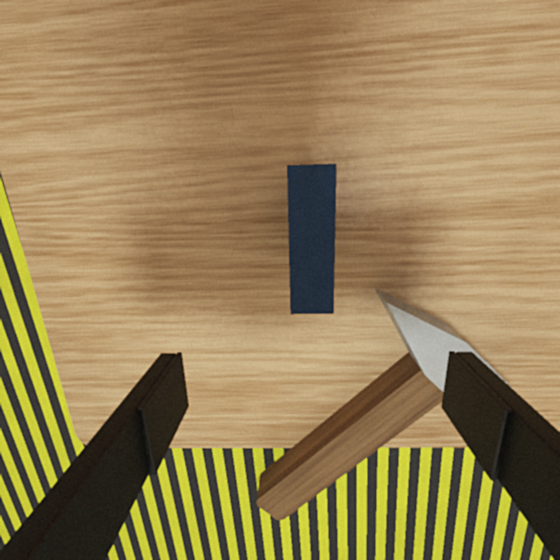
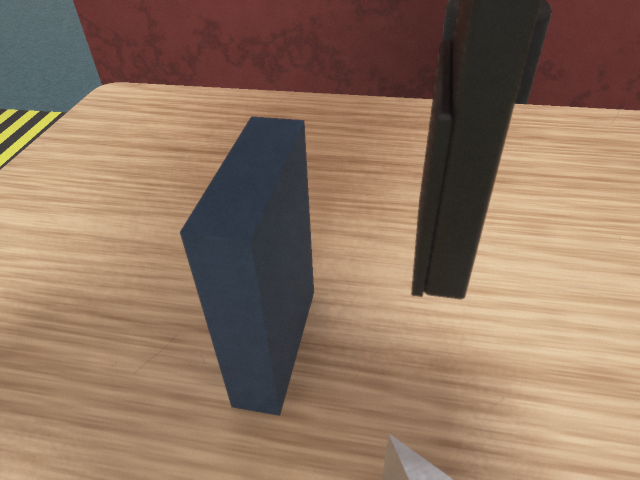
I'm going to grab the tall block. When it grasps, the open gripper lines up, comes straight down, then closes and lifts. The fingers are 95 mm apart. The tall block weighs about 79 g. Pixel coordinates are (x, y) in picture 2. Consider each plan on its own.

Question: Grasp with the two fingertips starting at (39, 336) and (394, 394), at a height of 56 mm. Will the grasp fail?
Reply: Yes

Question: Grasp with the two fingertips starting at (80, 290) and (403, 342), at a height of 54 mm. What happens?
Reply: It's held firmly, and lifts cleanly.

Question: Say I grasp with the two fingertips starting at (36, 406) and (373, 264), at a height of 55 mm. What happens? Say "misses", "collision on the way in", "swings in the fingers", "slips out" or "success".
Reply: slips out

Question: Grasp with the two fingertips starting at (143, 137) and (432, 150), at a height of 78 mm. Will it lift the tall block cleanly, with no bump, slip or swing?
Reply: Yes

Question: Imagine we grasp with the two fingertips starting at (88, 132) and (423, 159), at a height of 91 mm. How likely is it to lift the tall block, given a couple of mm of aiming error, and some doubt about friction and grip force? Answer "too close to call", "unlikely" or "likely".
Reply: unlikely

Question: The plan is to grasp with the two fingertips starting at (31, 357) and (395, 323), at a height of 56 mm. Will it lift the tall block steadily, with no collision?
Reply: No.
